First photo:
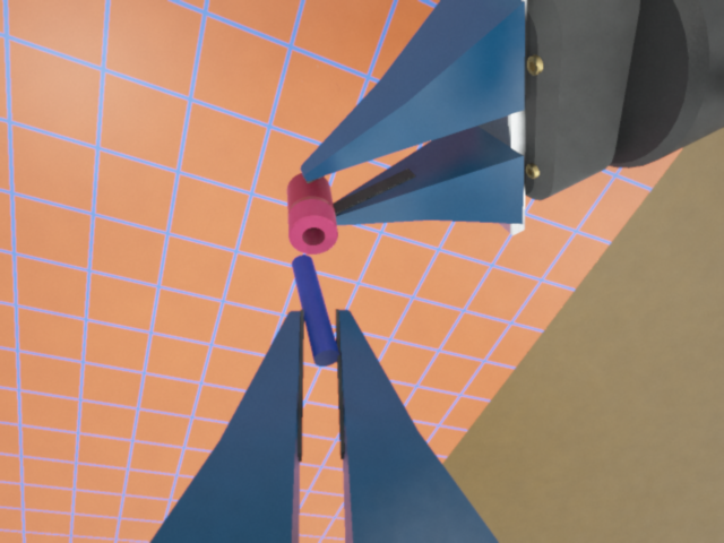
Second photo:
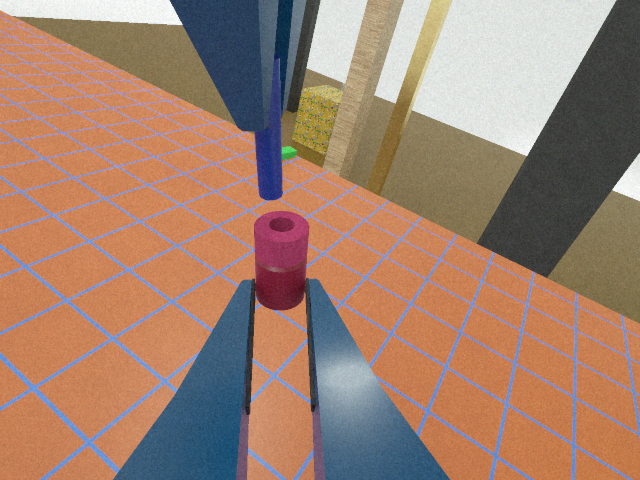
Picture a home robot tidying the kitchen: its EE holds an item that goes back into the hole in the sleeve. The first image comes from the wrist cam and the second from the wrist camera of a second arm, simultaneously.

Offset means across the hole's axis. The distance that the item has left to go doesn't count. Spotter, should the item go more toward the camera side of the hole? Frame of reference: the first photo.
Yes
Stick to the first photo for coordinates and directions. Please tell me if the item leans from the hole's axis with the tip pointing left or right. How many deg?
left, 7 deg
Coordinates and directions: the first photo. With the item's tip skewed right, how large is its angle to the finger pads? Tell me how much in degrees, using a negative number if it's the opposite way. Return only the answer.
-11
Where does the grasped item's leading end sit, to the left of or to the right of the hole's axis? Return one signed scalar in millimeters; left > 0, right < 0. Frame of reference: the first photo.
4
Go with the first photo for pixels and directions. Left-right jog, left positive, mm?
-4 mm
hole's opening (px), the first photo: (313, 236)
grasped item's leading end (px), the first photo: (302, 263)
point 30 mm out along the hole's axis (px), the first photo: (322, 321)
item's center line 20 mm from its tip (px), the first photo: (316, 319)
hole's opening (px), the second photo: (281, 224)
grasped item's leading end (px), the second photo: (270, 193)
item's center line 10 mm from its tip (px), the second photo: (269, 156)
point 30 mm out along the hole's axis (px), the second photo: (284, 97)
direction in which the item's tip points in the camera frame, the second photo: [-0.05, 0.74, 0.68]
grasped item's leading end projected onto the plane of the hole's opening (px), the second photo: (270, 214)
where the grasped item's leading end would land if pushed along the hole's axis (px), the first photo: (301, 248)
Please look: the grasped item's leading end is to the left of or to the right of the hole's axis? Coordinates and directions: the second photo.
left
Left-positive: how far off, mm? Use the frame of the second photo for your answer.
3 mm
